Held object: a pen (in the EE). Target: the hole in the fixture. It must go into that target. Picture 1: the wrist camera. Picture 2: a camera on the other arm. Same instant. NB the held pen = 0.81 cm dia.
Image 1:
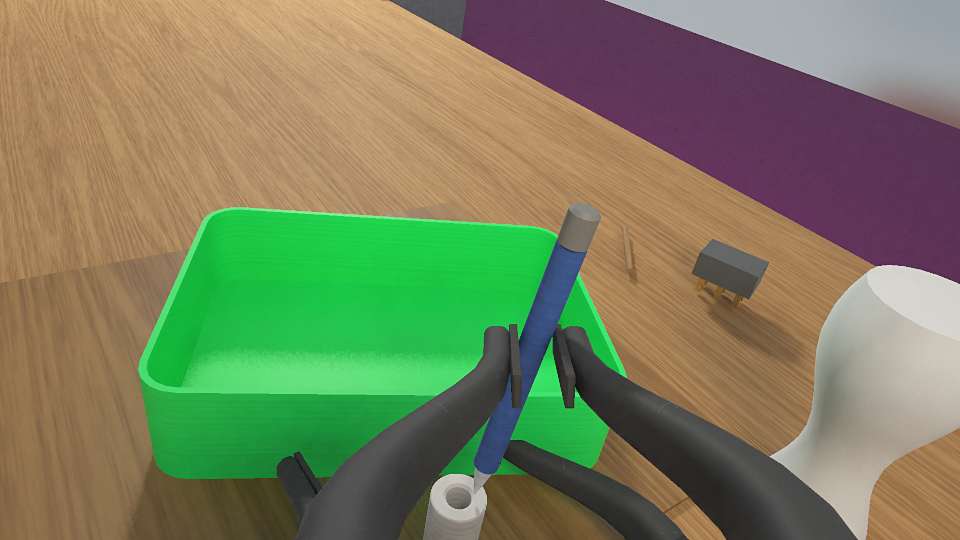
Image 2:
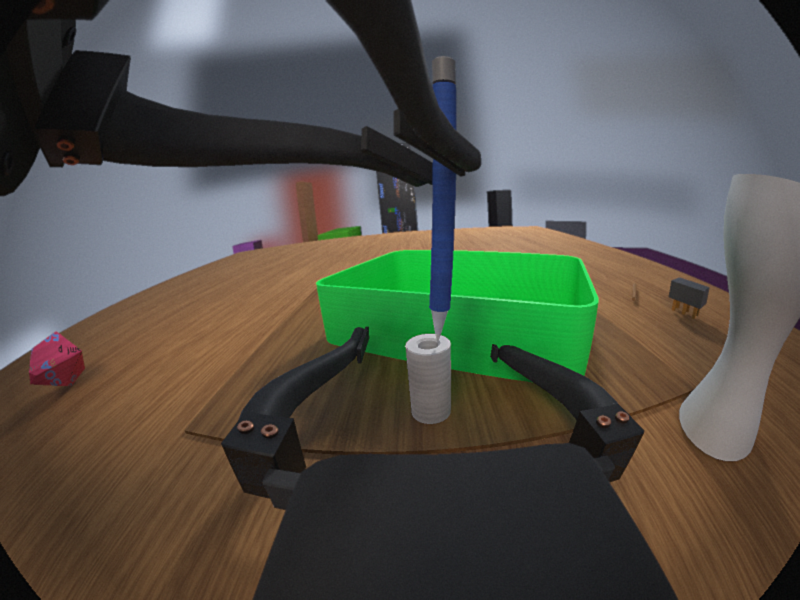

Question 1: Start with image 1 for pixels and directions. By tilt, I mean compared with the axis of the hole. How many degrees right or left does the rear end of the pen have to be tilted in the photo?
6° left.
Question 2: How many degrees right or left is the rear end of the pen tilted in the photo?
6° right.
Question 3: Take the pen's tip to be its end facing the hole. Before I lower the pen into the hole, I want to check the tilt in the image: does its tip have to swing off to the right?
Yes
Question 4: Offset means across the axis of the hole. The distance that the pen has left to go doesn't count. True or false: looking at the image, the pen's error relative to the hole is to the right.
True
